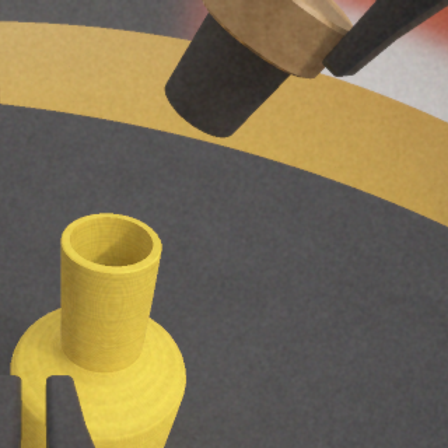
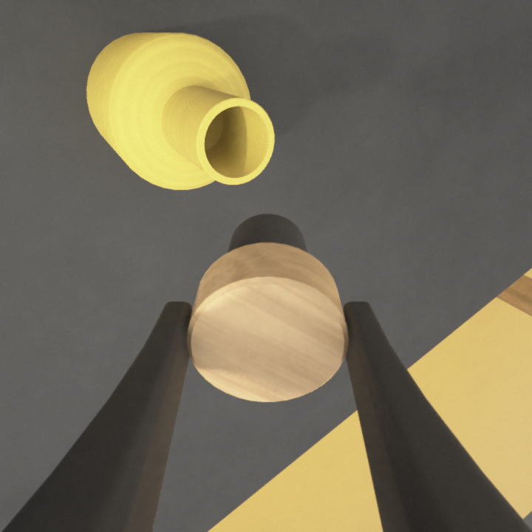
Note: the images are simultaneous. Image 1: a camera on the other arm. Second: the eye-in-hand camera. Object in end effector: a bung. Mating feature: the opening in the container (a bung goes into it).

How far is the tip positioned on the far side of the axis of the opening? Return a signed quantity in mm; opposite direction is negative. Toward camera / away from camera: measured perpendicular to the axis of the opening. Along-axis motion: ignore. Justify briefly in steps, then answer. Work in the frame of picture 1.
Picture 1: tip at (201, 106), opening at (111, 240)
Picture 2: tip at (267, 248), opening at (237, 143)
Let g be the gap along the axis, d the offset away from picture 1's camera, and s the offset to the right in picture 1
s ≈ 20.7 mm
In picture 1 it looks 39.5 mm out along the axis: 0.81 g + 0.58 d - 0.05 s = 39.5
In picture 2 it looks 20.6 mm out along the axis: 0.45 g + 0.82 d - 0.37 s = 20.6
Solving: g = 41.8 mm, d = 11.5 mm
Answer: 11.5

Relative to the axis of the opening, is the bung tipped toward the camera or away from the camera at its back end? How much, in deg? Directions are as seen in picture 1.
16° toward

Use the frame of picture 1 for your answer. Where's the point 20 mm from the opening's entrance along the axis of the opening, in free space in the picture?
(116, 182)

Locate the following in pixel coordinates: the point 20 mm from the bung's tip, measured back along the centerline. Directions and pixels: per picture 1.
(241, 54)

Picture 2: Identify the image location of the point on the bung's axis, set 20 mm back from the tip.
(267, 284)

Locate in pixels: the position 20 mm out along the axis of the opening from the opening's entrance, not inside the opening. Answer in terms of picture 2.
(262, 155)

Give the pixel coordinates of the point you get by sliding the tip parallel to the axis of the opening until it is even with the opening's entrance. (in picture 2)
(216, 205)

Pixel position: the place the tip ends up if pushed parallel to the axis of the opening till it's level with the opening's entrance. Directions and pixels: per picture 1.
(180, 229)
